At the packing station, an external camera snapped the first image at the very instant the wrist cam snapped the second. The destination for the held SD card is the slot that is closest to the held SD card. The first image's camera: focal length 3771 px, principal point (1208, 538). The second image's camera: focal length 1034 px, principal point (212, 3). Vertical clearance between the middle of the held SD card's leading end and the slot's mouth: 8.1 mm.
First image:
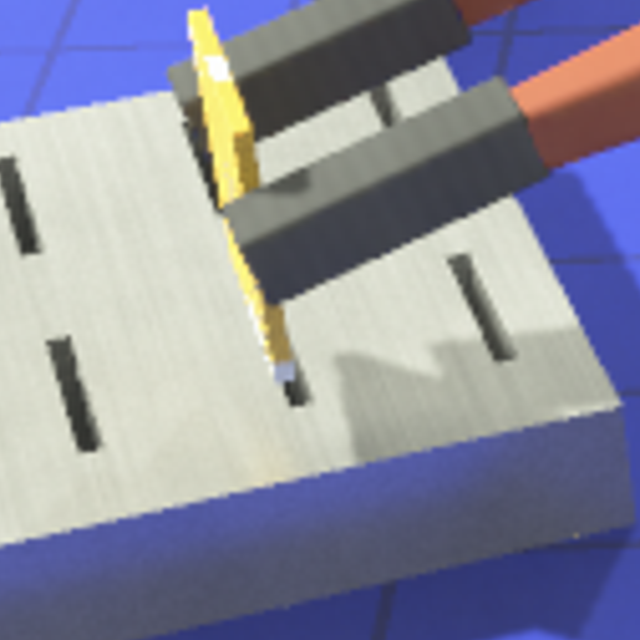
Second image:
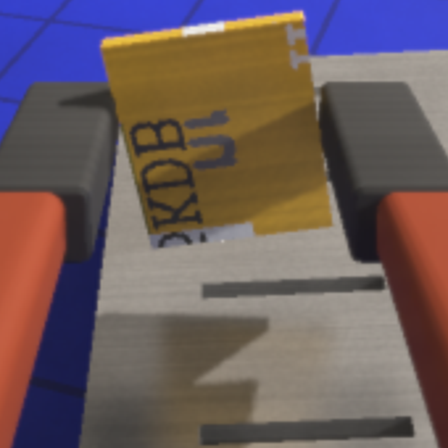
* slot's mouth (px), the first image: (281, 349)
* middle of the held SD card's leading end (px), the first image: (263, 318)
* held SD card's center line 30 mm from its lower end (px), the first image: (221, 85)
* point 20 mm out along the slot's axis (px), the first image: (252, 191)
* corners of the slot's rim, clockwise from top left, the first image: (248, 298), (272, 293), (315, 402), (290, 408)
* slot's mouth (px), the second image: (292, 286)
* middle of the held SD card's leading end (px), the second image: (241, 233)
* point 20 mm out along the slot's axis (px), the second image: (289, 169)
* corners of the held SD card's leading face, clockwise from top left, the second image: (153, 239), (331, 216), (333, 227), (152, 250)
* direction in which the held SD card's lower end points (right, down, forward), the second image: [0.16, 0.86, 0.49]
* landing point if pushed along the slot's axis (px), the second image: (244, 278)
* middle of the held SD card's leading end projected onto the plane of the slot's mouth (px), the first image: (274, 382)
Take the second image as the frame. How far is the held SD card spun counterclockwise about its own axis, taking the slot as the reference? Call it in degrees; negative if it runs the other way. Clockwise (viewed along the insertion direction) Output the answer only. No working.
0
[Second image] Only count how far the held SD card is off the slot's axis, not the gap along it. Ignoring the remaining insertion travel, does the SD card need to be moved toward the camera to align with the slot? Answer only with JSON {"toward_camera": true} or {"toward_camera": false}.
{"toward_camera": true}
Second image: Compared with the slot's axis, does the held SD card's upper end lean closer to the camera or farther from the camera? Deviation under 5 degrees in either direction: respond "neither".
neither
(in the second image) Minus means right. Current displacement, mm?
6.4 mm
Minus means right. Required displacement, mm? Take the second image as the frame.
-6.4 mm
